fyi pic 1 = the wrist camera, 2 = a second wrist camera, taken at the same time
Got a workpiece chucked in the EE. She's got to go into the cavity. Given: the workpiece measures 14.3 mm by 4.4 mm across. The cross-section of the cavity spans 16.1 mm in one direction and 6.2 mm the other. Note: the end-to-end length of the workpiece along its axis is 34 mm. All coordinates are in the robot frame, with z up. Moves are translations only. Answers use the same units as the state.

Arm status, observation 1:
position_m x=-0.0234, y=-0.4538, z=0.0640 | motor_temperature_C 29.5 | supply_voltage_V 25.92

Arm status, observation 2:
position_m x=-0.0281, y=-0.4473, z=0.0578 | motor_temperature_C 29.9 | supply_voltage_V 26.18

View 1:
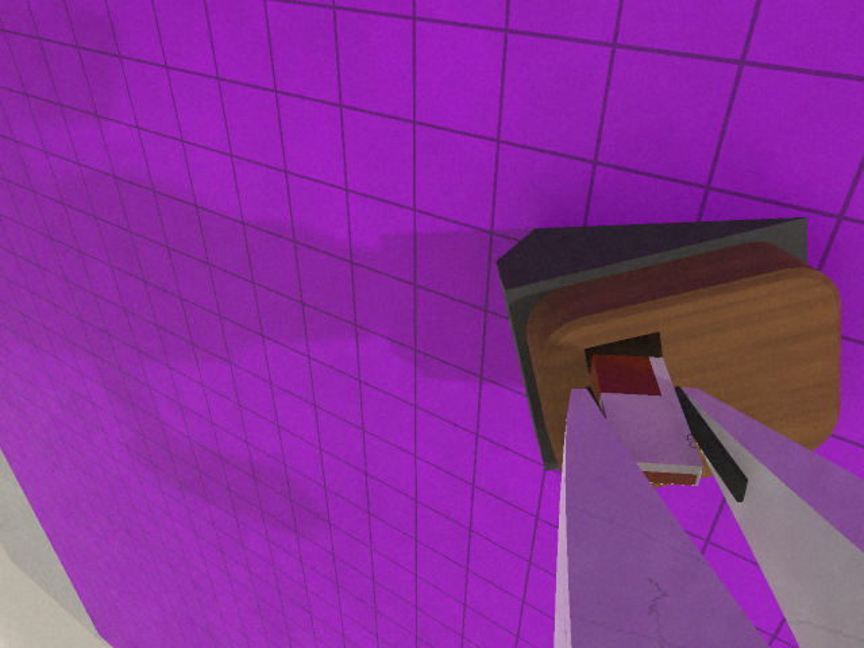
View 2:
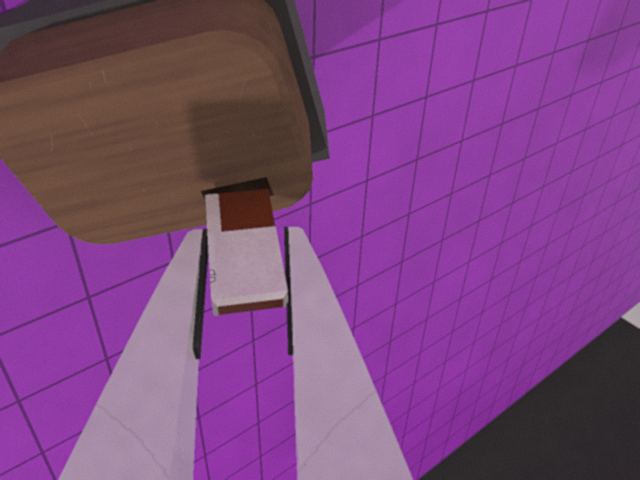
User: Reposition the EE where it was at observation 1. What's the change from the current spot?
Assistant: x=0.0047, y=-0.0065, z=0.0062
